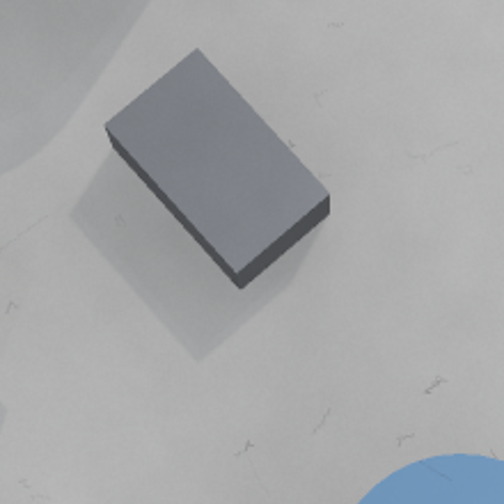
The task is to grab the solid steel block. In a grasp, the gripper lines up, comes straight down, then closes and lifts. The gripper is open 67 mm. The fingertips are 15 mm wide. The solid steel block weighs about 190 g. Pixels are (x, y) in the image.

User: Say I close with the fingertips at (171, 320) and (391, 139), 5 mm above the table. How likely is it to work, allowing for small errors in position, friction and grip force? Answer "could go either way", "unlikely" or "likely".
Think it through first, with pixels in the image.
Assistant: Way in: clear.
The fingers overlap it by 14 mm from their tips.
Width at the pads: 27 mm
Once gripped, the pads press on it head-on.
Weight: about 190 g
Center of mass: (218, 169), 20 mm horizontally from the middle of where it's gripped
The pads can hold that.
Answer: likely
